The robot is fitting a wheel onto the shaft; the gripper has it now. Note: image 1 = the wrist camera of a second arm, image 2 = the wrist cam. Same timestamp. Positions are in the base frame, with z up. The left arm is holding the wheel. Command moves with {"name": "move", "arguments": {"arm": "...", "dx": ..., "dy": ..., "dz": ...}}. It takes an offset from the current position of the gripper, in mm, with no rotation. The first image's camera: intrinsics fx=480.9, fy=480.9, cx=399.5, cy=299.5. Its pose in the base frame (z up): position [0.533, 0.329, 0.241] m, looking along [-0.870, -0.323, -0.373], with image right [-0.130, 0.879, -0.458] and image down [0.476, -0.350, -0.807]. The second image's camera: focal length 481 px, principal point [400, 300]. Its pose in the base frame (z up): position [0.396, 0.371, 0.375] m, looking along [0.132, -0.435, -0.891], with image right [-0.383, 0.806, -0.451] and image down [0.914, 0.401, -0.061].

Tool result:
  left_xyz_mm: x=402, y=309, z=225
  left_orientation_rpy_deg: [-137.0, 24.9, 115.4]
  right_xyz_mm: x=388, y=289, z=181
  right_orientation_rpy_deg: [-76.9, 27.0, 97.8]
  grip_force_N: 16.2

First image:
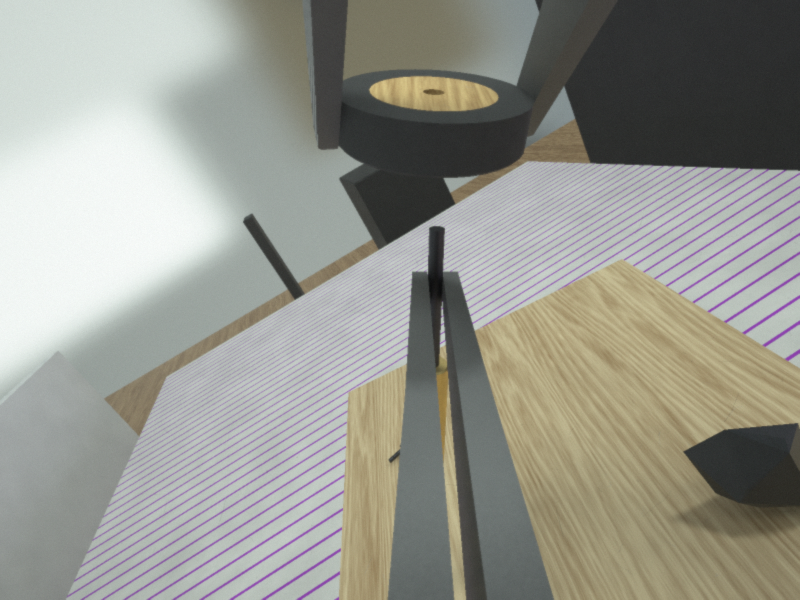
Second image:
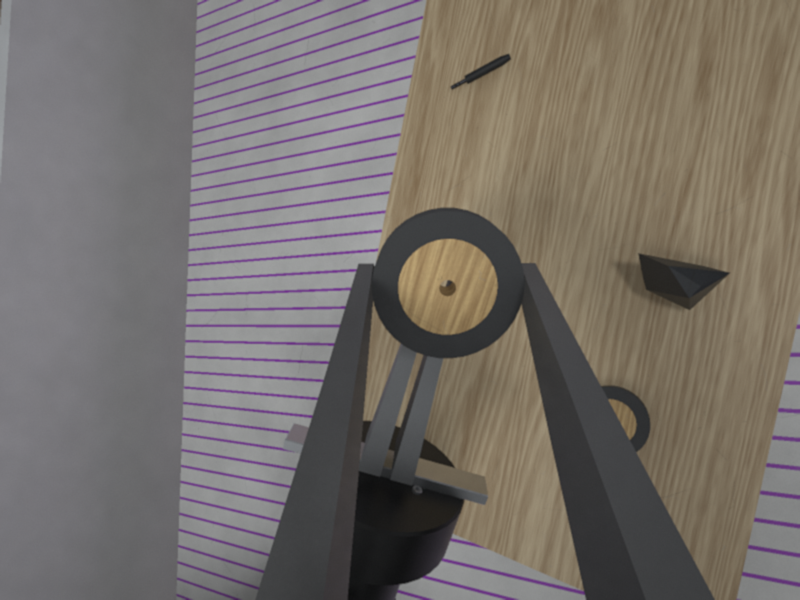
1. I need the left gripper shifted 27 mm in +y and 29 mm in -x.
{"name": "move", "arguments": {"arm": "left", "dx": -29, "dy": 27, "dz": 0}}
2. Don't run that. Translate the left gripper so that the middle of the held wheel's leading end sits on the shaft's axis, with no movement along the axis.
{"name": "move", "arguments": {"arm": "left", "dx": -13, "dy": 2, "dz": -1}}
